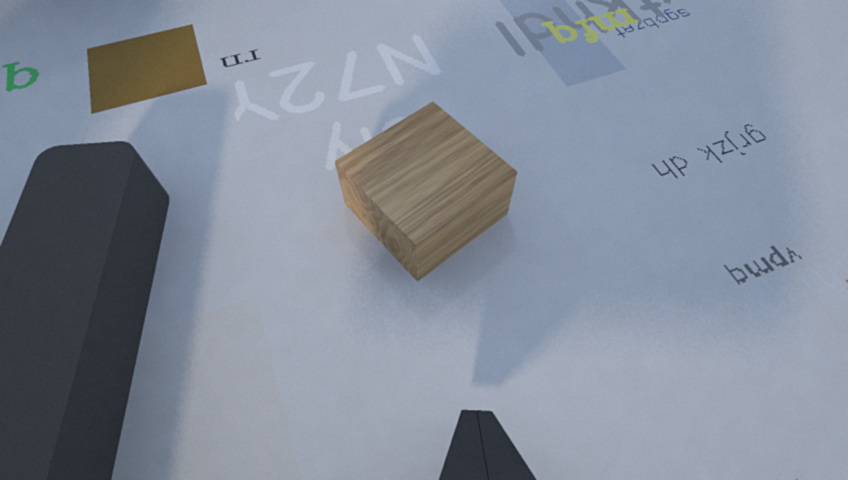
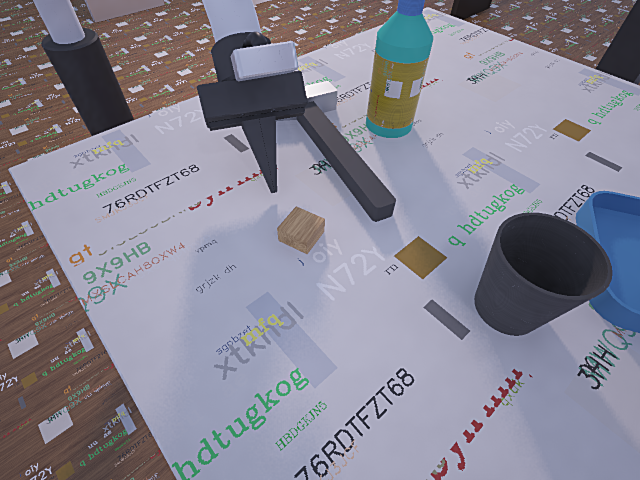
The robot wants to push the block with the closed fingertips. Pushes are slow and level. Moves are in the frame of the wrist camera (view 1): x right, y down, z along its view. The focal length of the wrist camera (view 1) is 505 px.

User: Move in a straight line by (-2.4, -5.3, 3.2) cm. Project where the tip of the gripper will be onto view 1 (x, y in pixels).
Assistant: (383, 200)

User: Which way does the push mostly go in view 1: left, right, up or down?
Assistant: up

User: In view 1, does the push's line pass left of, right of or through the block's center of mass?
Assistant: Left of it

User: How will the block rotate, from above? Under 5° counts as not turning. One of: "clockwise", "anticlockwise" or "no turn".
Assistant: clockwise
